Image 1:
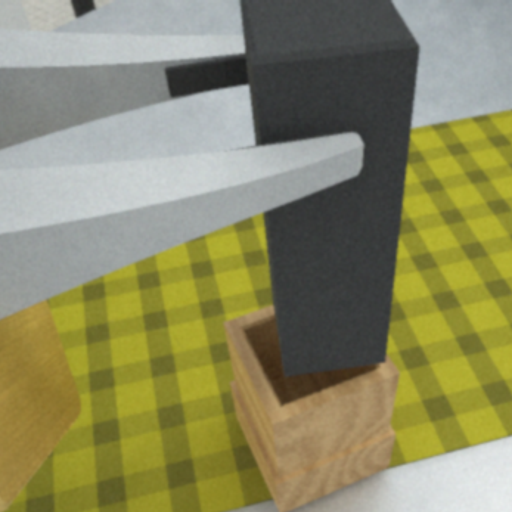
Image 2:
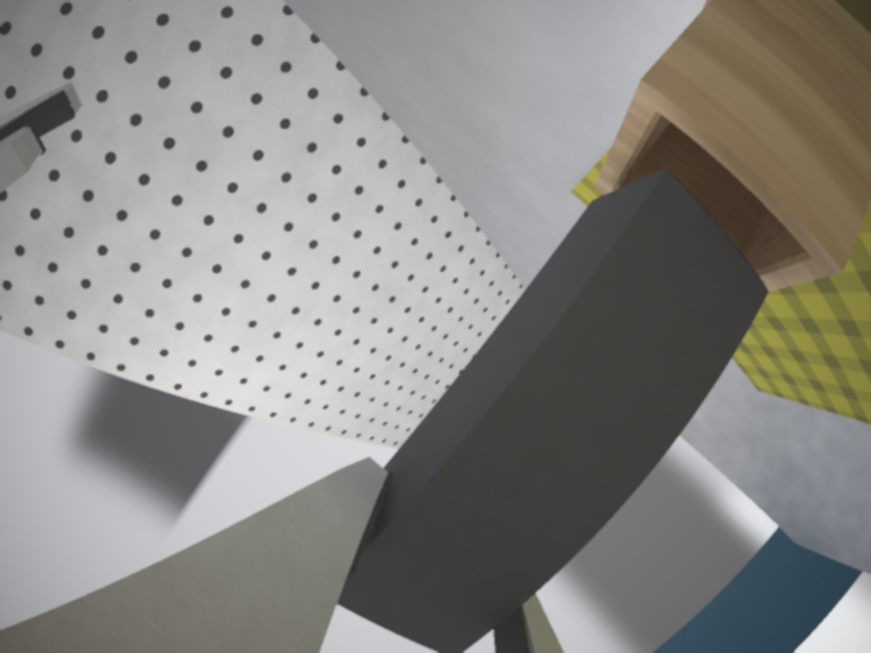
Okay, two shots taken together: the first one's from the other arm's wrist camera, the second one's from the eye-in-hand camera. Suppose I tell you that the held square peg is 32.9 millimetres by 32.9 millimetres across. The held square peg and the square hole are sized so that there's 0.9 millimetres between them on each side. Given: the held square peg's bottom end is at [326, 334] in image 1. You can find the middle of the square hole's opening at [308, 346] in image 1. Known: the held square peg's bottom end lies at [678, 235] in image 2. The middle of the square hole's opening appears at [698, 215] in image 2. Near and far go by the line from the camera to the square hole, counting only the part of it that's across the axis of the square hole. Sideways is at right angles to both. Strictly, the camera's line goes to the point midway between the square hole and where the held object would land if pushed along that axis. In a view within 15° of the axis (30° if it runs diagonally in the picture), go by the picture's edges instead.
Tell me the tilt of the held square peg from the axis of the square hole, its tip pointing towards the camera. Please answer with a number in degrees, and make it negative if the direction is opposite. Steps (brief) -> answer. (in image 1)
If it were straight, the held square peg would be seen about 38° from end-on
It's seen about 41° from end-on
Its back end leans 41 - 38 = 3° away from the camera, so its tip points towards the camera
=> +3
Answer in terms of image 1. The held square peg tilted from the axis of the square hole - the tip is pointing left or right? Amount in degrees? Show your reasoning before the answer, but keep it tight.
Tip at [326, 334]
50 mm back along its center line: [325, 214]
If it were straight, that would be at [328, 220]
The difference has a component of 3.3 px left
At about 3.65 px/mm, that's 3.3 / 3.65 = 0.9 mm
Its back end leans asin(0.9 / 50) = 1° that way, so its tip points right
=> 1° right
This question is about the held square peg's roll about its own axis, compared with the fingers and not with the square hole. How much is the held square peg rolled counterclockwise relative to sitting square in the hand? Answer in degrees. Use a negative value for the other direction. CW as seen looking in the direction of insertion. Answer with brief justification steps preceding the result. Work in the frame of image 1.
Across its tip, its midline runs from [282, 340] to [370, 328]
Square in the fingers, that would run from [283, 344] to [369, 324]
So it's rolled about 6° clockwise
=> -6
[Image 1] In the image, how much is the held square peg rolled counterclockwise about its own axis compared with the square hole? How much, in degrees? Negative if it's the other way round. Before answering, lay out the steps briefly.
Across its tip, its midline runs from [282, 340] to [370, 328]
Matched to the square hole, that would run from [285, 349] to [366, 319]
So it's rolled about 16° clockwise
=> -16
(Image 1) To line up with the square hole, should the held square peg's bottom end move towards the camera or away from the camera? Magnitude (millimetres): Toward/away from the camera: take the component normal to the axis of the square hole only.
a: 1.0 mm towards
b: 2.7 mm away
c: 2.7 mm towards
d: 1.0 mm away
c
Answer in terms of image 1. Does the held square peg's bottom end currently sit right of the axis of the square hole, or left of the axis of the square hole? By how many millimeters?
6.3 mm right
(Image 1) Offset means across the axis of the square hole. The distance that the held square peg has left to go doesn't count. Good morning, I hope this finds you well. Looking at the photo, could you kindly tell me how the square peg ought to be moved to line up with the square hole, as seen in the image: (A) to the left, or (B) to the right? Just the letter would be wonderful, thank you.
A
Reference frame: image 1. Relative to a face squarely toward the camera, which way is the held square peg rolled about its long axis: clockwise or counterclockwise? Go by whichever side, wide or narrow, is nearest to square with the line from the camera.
counterclockwise
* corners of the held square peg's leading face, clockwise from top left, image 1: [277, 308], [361, 297], [380, 362], [288, 375]
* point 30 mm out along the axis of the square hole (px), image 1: [306, 287]
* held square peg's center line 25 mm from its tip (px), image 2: [616, 327]
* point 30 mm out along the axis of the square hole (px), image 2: [615, 328]
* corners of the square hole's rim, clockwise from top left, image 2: [659, 117], [805, 255], [719, 285], [615, 191]
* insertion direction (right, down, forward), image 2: [0.65, -0.75, -0.07]
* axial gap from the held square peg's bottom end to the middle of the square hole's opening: 3.4 mm
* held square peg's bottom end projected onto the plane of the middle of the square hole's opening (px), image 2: [685, 224]
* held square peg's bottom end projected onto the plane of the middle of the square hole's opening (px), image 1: [326, 340]
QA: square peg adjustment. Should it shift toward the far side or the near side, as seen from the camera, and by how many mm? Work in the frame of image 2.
Near side, 6.7 mm
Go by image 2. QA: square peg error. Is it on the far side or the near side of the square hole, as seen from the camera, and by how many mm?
Far side, 6.7 mm
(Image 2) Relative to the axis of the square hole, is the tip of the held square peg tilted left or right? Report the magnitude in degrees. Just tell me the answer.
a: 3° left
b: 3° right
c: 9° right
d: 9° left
a
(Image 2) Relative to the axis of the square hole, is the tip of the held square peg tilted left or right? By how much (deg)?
3° left
